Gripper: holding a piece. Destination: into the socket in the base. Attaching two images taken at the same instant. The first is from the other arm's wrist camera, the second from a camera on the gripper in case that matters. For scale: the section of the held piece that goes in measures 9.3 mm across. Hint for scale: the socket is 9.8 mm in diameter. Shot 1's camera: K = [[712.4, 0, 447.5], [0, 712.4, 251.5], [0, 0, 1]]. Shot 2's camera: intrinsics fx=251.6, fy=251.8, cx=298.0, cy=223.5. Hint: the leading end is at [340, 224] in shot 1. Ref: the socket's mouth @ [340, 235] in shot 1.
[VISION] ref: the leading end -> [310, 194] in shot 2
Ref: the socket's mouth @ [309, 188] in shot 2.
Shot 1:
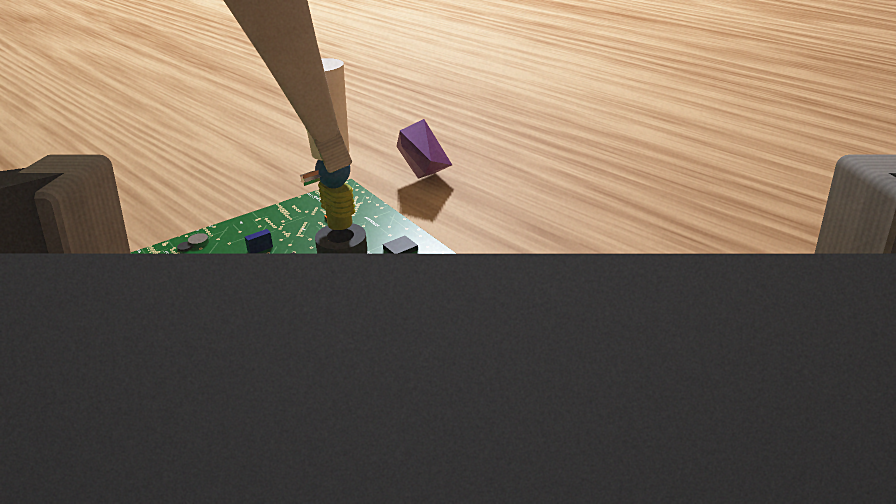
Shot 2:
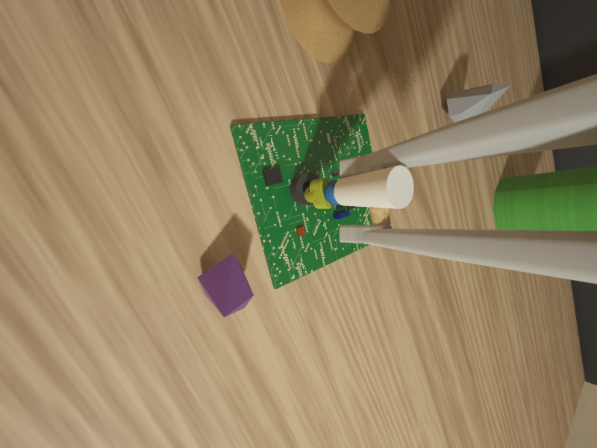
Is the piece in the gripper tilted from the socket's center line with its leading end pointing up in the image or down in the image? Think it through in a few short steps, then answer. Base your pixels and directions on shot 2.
Leading end at [310, 194]
50 mm back along its center line: [380, 189]
If it were straight, that would be at [380, 182]
The difference has a component of 6.4 px down in the image
At about 2.44 px/mm, that's 6.4 / 2.44 = 2.6 mm
Its tail end leans asin(2.6 / 50) = 3° that way, so its leading end points up in the image
Answer: up
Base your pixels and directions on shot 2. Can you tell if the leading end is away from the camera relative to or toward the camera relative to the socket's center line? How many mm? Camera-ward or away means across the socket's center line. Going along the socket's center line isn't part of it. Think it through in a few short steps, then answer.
Shot 2: leading end at [310, 194], socket at [309, 188]
Shot 1: leading end at [340, 224], socket at [340, 235]
Let g be the gap along the axis, d the offset away from shot 2's camera, and s the offset downward in shot 2
s ≈ 3.4 mm
In shot 2 it looks -0.2 mm out along the axis: 0.58 g + 0.82 d - 0.02 s = -0.2
In shot 1 it looks 4.1 mm out along the axis: 0.85 g - 0.2 d + 0.48 s = 4.1
Solving: g = 2.5 mm, d = -1.9 mm
Answer: toward, 1.9 mm
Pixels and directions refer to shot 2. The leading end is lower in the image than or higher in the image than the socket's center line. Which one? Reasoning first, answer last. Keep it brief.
Leading end at [310, 194], socket at [309, 188]
Gap along the axis ≈ 2.4 mm
Pushed straight in, it lands at [308, 195]
Its miss has a component of 5.9 px down in the image
Scale that way ≈ 1.71 px/mm
Offset = 5.9 / 1.71 = 3.5 mm
Answer: lower
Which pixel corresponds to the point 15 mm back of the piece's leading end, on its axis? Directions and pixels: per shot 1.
[335, 187]
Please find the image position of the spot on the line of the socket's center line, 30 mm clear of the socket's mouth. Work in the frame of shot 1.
[331, 162]
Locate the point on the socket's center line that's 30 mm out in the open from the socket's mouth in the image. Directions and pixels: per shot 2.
[344, 181]
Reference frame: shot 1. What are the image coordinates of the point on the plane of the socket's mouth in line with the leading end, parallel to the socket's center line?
[340, 230]
